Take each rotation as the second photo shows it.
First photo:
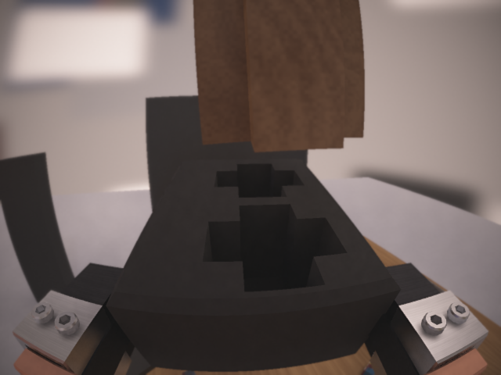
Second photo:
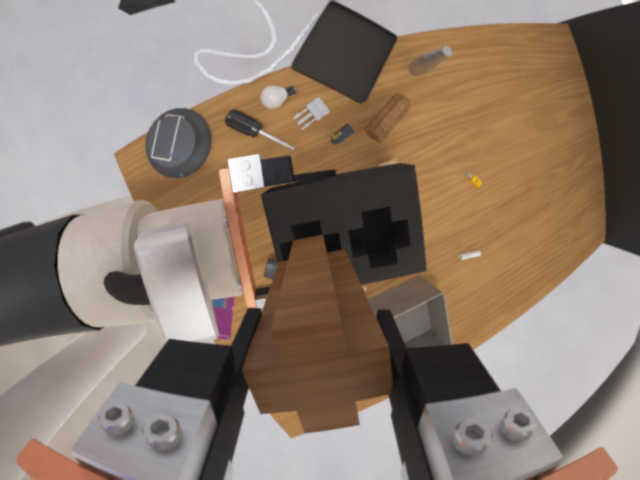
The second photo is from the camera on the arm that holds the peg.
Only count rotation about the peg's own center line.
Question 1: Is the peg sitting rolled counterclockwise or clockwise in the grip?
Counterclockwise
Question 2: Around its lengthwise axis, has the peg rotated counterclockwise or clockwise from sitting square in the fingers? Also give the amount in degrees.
Counterclockwise, 12°
